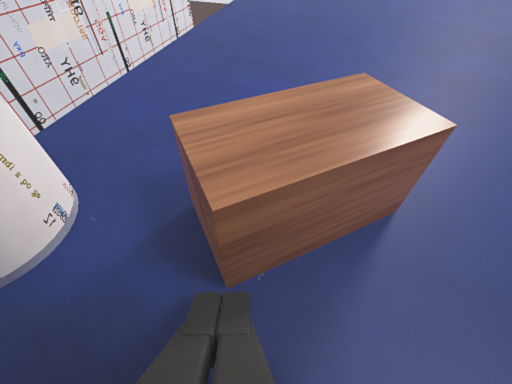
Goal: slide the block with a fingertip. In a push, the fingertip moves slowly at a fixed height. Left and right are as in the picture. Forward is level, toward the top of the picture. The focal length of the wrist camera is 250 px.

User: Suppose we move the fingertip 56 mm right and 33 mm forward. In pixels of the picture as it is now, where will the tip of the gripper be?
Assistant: (353, 229)

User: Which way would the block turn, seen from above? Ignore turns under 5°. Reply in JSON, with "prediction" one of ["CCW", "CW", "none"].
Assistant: {"prediction": "none"}

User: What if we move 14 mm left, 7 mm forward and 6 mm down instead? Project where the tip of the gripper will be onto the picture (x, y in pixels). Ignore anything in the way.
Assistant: (190, 291)

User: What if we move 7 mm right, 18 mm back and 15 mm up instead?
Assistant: (236, 356)

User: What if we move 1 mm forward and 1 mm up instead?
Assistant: (222, 303)
